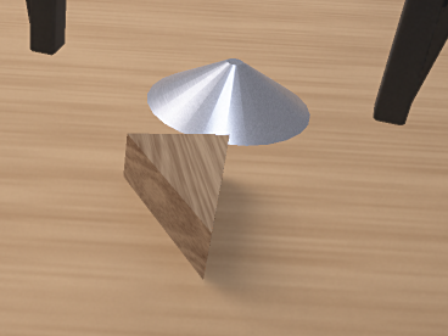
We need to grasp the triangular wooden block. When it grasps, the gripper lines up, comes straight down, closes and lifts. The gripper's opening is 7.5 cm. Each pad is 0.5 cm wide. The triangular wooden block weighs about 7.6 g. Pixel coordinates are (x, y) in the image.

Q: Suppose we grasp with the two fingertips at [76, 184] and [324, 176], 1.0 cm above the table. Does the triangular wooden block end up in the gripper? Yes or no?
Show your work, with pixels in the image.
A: Way in: clear.
The fingers overlap it by 0.6 cm from their tips.
Width at the pads: 2.2 cm
Once gripped, the pads press on it about 20° from head-on.
Weight: about 7.6 g
Center of mass: [185, 185], 0.1 cm horizontally from the middle of where it's gripped
The pads can hold that.
Answer: Yes
